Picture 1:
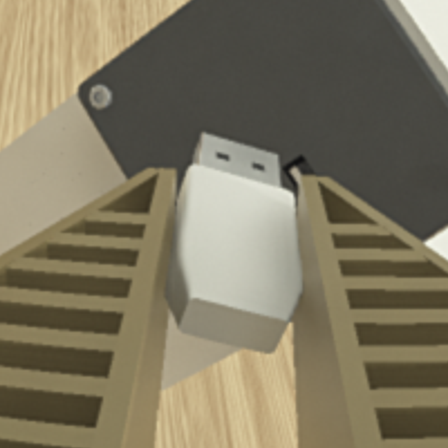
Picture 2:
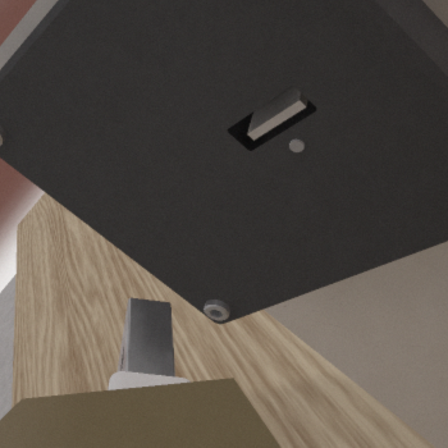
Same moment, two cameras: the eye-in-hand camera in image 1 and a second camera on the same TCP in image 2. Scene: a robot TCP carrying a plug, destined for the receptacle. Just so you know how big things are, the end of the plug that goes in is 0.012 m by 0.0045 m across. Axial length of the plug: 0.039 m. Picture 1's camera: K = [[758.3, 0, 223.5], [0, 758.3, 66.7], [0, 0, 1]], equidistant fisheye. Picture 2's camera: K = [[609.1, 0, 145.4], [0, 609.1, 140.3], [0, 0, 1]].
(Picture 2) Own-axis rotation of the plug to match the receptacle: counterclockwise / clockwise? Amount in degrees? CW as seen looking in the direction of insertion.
34° clockwise

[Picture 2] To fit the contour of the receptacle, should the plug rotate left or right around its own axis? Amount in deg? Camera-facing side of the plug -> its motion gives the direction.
34° right

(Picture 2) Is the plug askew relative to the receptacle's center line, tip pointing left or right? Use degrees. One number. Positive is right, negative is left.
-14

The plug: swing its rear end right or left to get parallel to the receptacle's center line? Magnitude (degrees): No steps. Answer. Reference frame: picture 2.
14° left

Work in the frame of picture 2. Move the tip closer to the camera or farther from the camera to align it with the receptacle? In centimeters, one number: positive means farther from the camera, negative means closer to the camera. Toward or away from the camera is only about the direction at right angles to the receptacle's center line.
-0.81

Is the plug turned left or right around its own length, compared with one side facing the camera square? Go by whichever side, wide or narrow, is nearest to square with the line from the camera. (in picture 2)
right

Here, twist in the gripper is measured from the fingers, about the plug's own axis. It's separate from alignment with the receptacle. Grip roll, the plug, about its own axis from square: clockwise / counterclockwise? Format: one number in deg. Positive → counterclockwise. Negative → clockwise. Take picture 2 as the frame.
-15

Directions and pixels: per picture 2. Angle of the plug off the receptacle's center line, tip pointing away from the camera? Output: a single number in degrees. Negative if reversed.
24
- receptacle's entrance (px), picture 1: (309, 187)
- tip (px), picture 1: (236, 156)
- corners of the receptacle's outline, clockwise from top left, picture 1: (281, 167), (302, 153), (337, 208), (316, 221)
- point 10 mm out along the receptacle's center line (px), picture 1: (298, 196)
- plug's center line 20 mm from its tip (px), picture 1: (234, 230)
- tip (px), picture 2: (142, 345)
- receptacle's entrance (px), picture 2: (270, 120)
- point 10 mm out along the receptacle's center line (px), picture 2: (257, 170)
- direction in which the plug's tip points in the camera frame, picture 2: [0.00, -0.36, 0.93]
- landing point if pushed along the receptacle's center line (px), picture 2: (210, 148)
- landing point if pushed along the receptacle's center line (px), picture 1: (285, 137)
